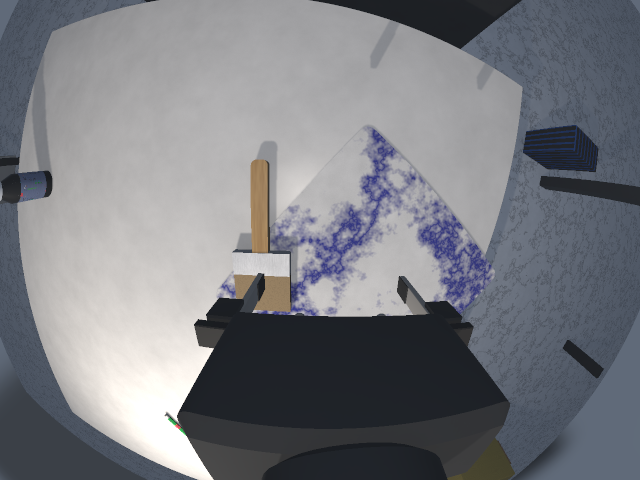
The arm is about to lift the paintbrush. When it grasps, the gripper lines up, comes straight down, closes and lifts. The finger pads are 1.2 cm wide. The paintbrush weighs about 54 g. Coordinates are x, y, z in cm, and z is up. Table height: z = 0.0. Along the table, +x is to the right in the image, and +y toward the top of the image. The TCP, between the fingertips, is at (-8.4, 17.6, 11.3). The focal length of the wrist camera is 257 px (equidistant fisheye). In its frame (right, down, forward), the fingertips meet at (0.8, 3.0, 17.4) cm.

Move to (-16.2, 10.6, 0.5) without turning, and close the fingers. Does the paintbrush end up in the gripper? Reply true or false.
true

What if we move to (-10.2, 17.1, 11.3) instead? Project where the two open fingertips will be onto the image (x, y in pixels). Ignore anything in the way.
(240, 287) and (372, 291)

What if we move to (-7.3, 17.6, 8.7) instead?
(284, 268) and (400, 270)

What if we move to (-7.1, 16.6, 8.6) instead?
(287, 279) and (401, 281)

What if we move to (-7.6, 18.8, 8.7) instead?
(280, 254) and (399, 257)
